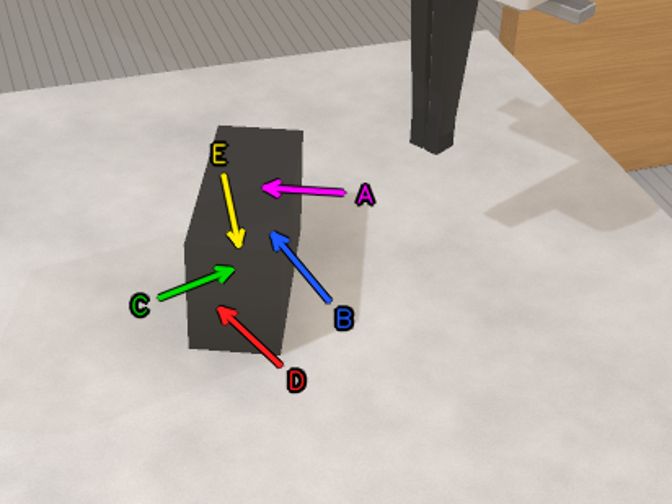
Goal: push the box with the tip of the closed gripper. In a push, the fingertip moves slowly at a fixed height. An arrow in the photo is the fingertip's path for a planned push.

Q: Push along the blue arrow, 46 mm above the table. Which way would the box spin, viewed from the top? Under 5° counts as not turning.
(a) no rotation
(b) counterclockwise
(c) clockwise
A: c
